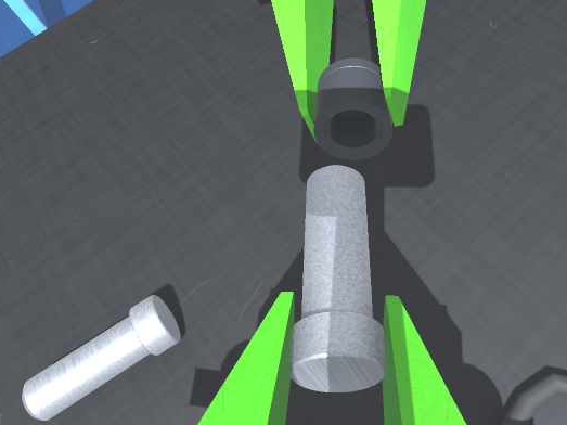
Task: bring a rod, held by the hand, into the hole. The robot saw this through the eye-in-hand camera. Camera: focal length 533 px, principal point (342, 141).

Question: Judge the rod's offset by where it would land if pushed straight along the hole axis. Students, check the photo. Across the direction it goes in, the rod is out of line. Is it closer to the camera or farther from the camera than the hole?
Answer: Closer
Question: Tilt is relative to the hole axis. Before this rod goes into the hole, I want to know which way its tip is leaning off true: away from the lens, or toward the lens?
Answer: Toward the lens
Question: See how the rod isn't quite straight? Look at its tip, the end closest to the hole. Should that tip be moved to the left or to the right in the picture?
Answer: Right
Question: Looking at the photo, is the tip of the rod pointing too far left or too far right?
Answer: It's pointing too far left.
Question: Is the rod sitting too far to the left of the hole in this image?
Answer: Yes
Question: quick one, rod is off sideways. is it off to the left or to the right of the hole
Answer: to the left
